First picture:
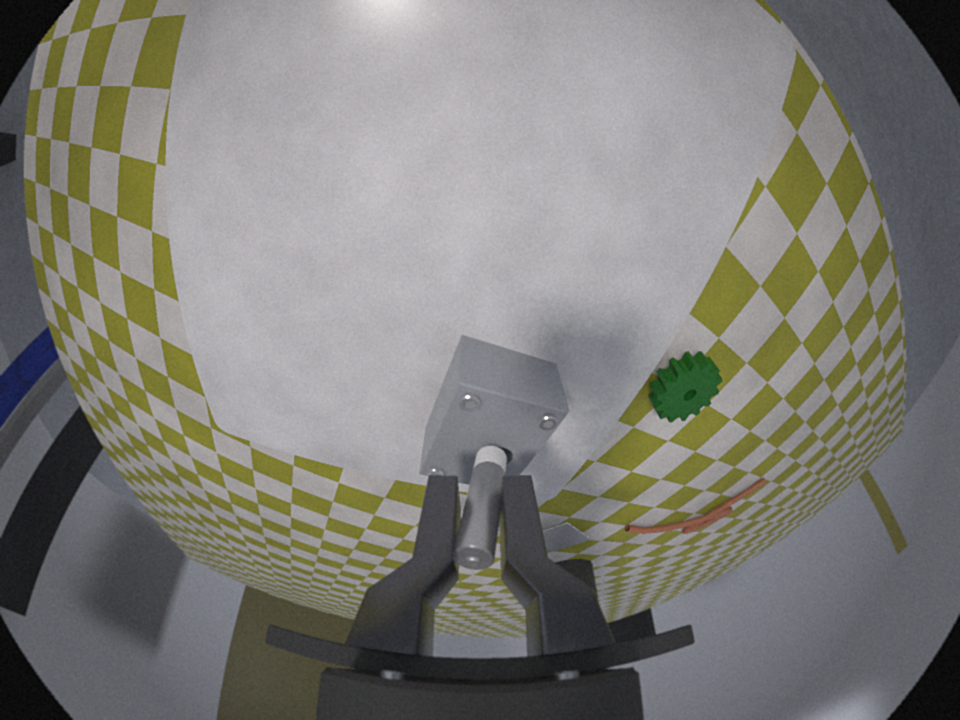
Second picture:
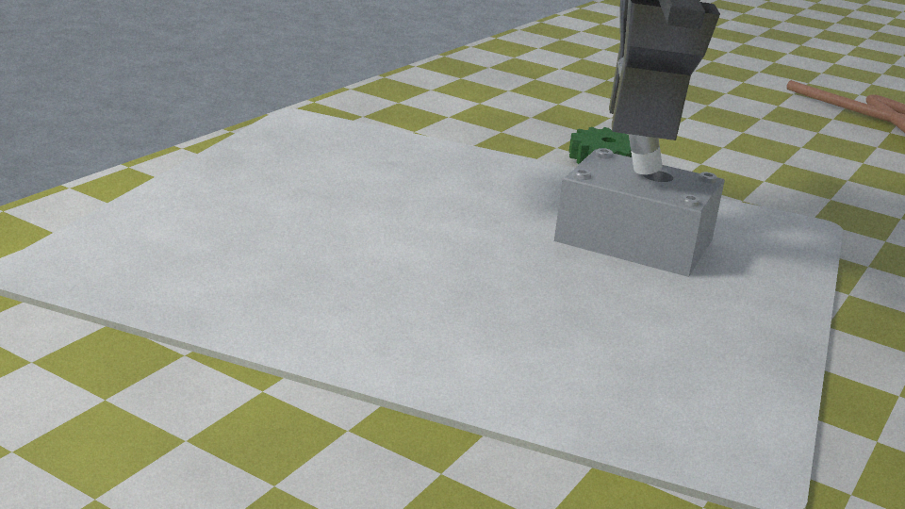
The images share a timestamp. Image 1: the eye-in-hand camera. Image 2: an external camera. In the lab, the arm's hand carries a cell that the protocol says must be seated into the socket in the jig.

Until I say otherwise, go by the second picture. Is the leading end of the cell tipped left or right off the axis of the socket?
right
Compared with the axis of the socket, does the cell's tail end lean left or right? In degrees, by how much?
left, 16 deg
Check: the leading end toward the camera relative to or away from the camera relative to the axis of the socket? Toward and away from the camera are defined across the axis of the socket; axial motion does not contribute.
toward
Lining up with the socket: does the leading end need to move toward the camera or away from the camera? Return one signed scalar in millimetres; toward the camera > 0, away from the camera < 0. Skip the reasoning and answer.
-3
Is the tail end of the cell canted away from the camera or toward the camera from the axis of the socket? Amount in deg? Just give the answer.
toward, 10 deg
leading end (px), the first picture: [491, 457]
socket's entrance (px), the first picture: [497, 456]
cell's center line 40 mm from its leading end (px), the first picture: [475, 547]
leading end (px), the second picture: [648, 168]
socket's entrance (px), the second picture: [657, 176]
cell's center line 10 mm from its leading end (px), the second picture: [644, 144]
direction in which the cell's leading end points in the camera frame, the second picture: [0.22, 0.83, 0.52]
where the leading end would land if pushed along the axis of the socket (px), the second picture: [646, 176]
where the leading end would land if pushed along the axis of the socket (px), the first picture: [491, 449]
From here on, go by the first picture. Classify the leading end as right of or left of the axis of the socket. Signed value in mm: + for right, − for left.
-2
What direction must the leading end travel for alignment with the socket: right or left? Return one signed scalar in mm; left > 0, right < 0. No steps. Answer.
-2
